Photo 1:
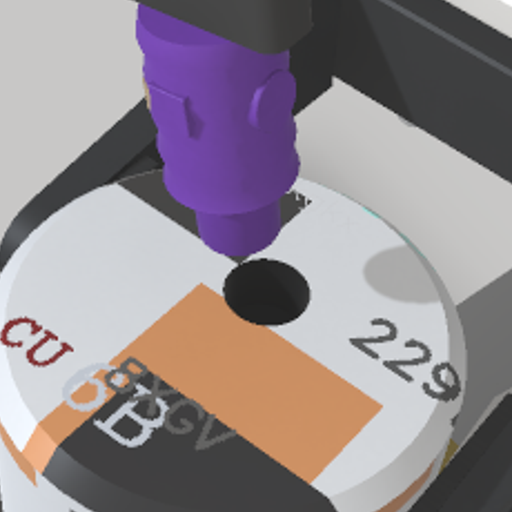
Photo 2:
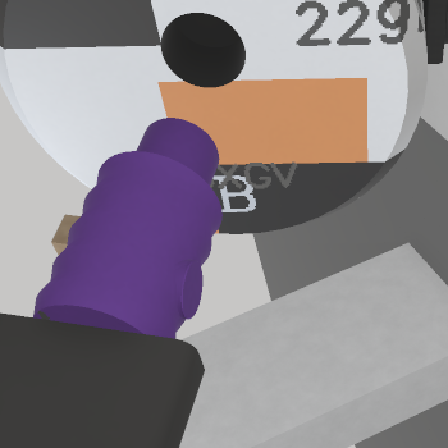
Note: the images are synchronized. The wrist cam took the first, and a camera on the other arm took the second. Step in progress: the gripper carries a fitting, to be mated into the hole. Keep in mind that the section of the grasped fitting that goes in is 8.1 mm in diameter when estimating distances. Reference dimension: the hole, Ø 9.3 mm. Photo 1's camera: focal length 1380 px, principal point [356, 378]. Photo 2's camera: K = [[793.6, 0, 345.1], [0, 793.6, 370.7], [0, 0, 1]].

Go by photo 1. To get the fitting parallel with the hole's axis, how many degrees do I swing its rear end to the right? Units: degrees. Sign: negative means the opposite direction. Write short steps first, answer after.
Leading end at [240, 229]
20 mm back along its center line: [215, 58]
If it were straight, that would be at [255, 71]
The difference has a component of 41.4 px to the left
At about 11.63 px/mm, that's 41.4 / 11.63 = 3.6 mm
Its rear end leans asin(3.6 / 20) = 10° that way, so its leading end points to the right
Final answer: 10

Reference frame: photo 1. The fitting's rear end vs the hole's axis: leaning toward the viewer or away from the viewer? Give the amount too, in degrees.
Away, 4 degrees

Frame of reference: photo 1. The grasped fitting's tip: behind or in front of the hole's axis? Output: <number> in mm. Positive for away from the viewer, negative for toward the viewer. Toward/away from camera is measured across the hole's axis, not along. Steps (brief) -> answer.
Photo 1: leading end at [240, 229], hole at [266, 291]
Photo 2: leading end at [182, 147], hole at [203, 51]
Let g be the gap along the axis, d the offset away from photo 1's camera, and s the offset to the right in photo 1
s ≈ -3.4 mm
In photo 1 it looks 5.7 mm out along the axis: 0.65 g + 0.76 d + 0.01 s = 5.7
In photo 2 it looks 9.7 mm out along the axis: 0.58 g - 0.5 d - 0.65 s = 9.7
Solving: g = 11.2 mm, d = -2.0 mm
Final answer: -2.0

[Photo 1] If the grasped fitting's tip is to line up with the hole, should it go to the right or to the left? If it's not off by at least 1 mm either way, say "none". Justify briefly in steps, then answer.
Leading end at [240, 229], hole at [266, 291]
Gap along the axis ≈ 11.4 mm
Pushed straight in, it lands at [233, 303]
Its miss has a component of 32.1 px to the left
Scale that way ≈ 9.58 px/mm
Offset = 32.1 / 9.58 = 3.4 mm
Final answer: Right
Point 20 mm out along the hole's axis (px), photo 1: [284, 154]
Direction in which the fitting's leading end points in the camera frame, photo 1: [0.04, 0.66, 0.75]
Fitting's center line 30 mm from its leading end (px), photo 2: [80, 387]
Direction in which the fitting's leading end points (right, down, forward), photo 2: [0.19, -0.84, 0.51]
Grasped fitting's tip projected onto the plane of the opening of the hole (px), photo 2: [194, 80]
